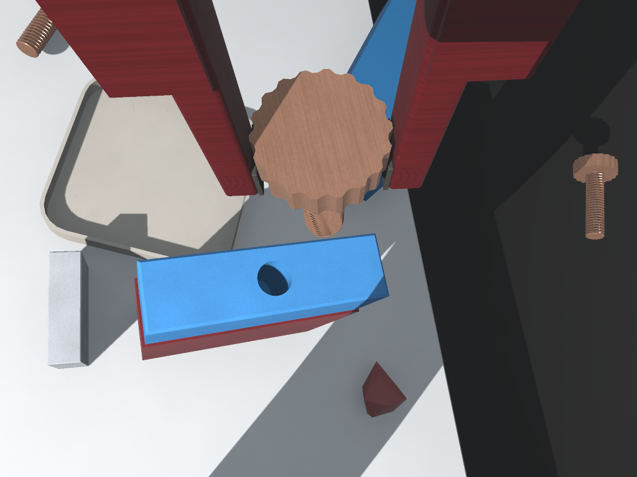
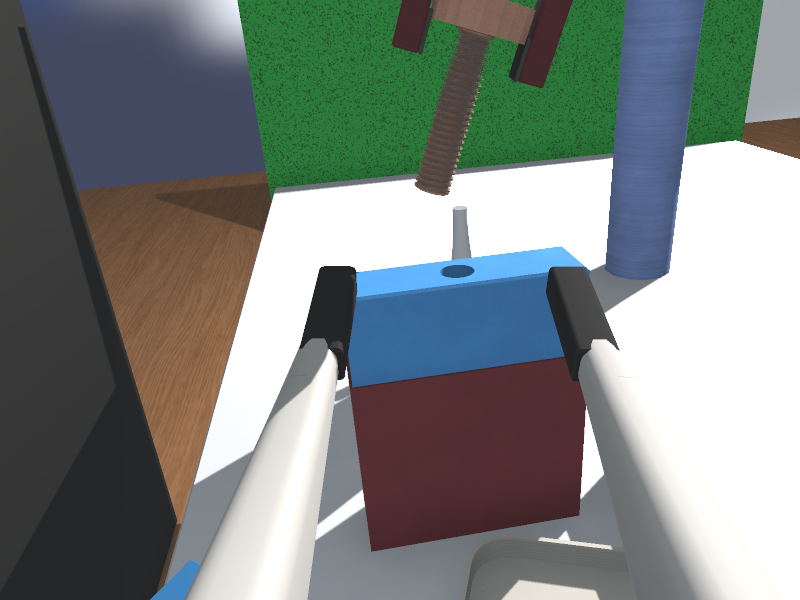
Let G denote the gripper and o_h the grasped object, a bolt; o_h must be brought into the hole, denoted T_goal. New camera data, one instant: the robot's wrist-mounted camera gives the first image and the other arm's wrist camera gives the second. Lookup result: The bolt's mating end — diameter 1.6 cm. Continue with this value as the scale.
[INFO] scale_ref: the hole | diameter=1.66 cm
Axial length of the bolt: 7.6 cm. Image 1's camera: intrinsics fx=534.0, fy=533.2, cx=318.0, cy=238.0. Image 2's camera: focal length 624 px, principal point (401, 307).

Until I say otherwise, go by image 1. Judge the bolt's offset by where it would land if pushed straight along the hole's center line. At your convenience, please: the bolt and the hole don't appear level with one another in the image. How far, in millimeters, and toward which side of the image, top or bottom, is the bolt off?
Toward the top, 16 mm

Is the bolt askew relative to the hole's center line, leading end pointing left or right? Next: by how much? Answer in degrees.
18.9 degrees right
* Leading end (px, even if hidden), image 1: (324, 219)
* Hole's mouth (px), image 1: (274, 278)
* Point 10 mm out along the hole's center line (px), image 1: (279, 273)
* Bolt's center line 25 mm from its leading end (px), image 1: (323, 198)
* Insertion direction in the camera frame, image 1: [-0.30, 0.27, 0.91]
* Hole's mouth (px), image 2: (457, 271)
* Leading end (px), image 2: (431, 189)
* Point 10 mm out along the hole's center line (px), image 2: (456, 251)
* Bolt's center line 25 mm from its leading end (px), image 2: (448, 131)
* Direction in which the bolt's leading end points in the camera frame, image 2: [-0.25, 0.87, 0.42]
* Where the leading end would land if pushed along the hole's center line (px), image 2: (436, 285)
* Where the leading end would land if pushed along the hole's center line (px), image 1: (295, 247)

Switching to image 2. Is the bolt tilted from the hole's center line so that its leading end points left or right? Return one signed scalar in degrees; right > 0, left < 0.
-18.9

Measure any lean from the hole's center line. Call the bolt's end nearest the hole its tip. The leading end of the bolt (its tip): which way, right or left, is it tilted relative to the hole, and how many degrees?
Left, 18.9°
